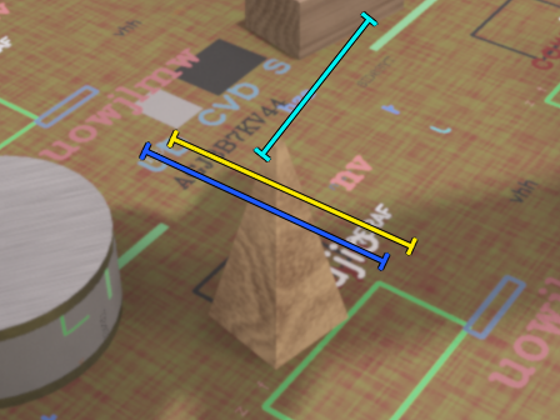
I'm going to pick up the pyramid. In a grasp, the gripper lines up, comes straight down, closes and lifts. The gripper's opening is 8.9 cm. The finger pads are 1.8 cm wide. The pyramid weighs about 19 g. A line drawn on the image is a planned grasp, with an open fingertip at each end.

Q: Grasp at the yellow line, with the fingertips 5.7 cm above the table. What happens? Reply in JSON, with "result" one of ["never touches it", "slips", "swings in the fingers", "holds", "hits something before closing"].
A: {"result": "holds"}
